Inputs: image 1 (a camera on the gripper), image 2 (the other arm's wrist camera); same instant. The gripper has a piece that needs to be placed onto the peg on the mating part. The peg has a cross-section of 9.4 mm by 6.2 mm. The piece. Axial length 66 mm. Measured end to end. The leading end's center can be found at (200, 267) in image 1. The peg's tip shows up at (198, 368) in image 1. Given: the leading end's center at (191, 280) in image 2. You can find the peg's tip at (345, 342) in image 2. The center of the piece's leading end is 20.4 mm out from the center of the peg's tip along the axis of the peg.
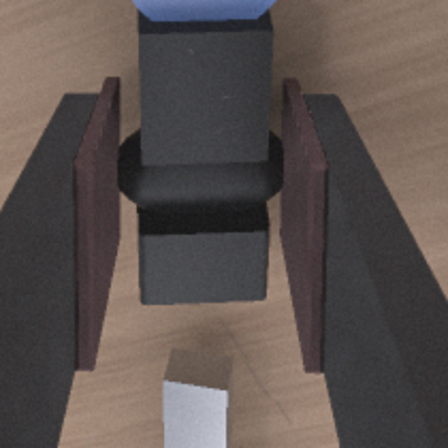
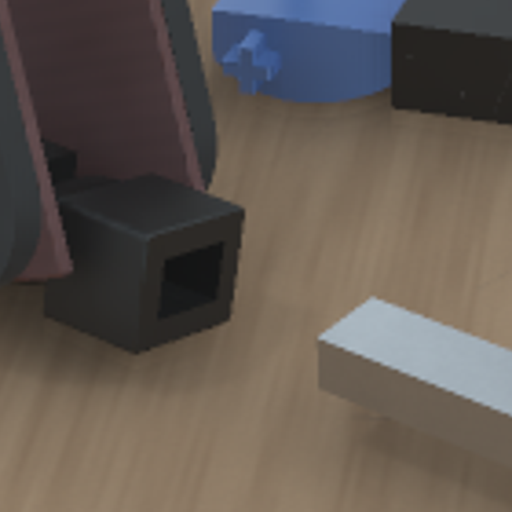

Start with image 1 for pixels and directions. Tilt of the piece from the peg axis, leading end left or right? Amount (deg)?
0.1 degrees left
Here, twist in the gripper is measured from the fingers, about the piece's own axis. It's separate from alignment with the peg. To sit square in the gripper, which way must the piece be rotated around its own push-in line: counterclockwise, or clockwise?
It must be rotated clockwise, by 3.8 degrees.
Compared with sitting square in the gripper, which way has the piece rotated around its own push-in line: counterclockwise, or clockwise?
It has rotated counterclockwise, by 3.8 degrees.
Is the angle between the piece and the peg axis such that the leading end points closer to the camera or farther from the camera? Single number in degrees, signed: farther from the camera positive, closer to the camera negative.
0.0
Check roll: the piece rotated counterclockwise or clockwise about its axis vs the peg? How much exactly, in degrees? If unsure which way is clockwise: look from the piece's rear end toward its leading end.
14.6 degrees counterclockwise
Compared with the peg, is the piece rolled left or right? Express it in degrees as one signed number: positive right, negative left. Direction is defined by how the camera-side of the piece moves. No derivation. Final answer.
+14.6
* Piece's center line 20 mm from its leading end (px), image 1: (201, 153)
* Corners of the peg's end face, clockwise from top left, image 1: (172, 347), (234, 357), (227, 391), (162, 380)
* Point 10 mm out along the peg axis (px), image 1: (199, 320)
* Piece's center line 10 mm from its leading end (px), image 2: (119, 251)
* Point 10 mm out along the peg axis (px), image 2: (268, 311)
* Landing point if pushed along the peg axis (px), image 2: (346, 342)
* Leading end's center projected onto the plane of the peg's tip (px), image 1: (199, 368)
